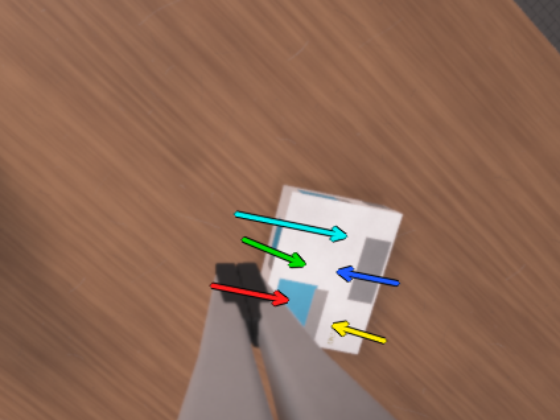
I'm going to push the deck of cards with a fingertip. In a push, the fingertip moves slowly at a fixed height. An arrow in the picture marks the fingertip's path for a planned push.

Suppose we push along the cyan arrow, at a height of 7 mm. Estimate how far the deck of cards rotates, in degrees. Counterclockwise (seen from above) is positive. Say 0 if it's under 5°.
-42
